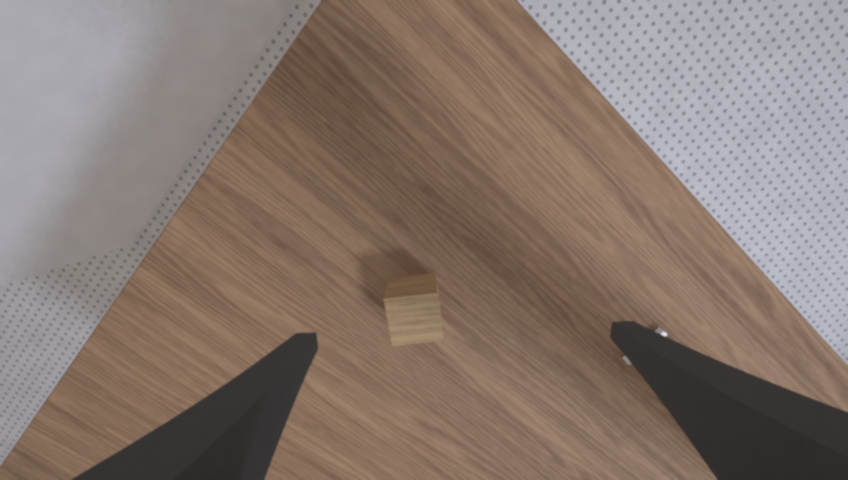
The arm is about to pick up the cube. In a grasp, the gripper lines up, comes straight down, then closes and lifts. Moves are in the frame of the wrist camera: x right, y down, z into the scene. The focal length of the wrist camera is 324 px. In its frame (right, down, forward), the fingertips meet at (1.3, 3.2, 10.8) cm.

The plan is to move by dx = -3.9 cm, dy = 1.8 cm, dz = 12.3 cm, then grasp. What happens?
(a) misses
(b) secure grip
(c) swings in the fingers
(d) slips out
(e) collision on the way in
b

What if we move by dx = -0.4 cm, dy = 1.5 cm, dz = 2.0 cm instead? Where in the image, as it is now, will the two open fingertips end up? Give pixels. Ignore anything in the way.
(323, 361) and (570, 352)

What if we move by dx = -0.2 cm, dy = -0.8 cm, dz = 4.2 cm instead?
(343, 295) and (554, 287)

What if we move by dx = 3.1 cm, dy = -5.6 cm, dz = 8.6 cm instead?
(416, 202) and (579, 196)

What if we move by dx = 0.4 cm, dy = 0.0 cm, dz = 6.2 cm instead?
(363, 303) and (550, 296)
